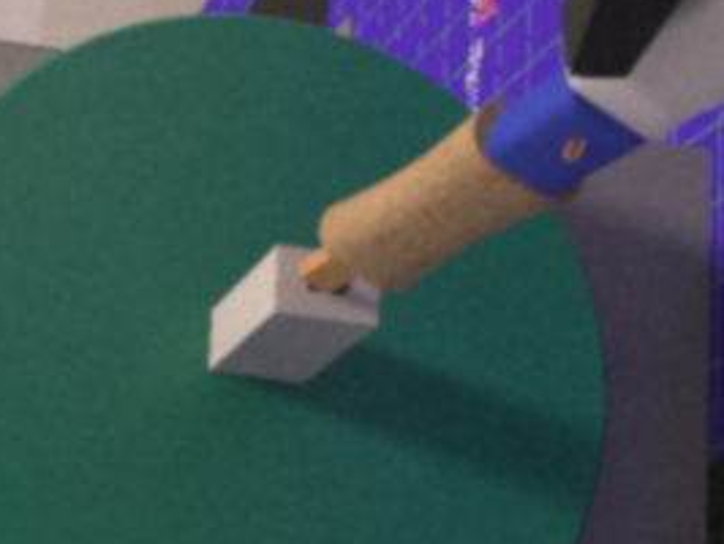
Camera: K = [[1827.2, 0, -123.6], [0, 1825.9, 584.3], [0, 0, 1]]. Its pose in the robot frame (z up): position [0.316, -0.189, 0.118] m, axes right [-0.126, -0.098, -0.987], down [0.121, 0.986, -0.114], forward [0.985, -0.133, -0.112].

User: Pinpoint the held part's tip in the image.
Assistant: (314, 281)
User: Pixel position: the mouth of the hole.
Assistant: (327, 285)
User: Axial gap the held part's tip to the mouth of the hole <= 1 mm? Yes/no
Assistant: Yes
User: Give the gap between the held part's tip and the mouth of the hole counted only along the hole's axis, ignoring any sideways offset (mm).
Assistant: 0.5 mm
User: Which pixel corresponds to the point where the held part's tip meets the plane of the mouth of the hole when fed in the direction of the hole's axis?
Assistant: (313, 282)
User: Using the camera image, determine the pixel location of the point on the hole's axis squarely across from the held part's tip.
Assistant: (329, 283)
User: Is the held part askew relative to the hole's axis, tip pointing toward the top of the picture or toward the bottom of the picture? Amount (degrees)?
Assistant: Up, 1°
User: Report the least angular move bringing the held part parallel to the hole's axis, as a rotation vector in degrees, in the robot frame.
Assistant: [0, 9, 0]
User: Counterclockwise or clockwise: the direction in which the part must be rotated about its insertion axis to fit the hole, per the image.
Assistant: counterclockwise
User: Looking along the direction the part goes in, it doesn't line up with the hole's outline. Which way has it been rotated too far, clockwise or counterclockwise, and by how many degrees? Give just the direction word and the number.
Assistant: clockwise 22
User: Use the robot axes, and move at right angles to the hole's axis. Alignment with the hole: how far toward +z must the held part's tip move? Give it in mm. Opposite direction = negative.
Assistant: -1.4
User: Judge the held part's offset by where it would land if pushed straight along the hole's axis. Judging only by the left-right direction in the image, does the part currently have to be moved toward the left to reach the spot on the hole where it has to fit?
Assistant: No
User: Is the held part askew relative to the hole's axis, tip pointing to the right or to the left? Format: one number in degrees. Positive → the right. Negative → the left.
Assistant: -8
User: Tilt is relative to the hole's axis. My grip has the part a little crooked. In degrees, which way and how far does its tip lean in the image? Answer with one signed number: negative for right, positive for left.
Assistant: 8°
